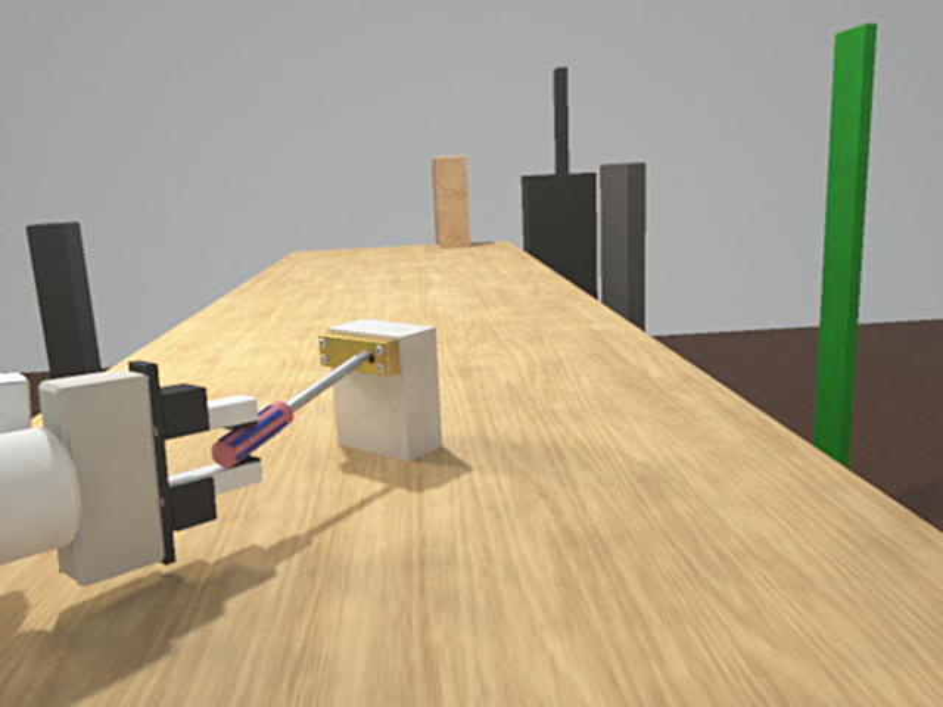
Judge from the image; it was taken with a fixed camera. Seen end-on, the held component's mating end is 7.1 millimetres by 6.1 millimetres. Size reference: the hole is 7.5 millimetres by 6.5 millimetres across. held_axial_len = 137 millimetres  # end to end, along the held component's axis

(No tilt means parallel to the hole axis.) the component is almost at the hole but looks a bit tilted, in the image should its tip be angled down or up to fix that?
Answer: its tip should be angled down.
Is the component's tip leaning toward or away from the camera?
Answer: It's leaning away from the camera.
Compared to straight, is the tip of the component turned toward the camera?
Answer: No
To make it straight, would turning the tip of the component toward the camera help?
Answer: Yes
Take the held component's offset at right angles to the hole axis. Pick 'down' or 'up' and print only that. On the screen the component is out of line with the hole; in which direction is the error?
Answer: up
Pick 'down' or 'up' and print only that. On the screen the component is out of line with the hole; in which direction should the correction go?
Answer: down
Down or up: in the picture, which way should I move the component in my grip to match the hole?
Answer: down
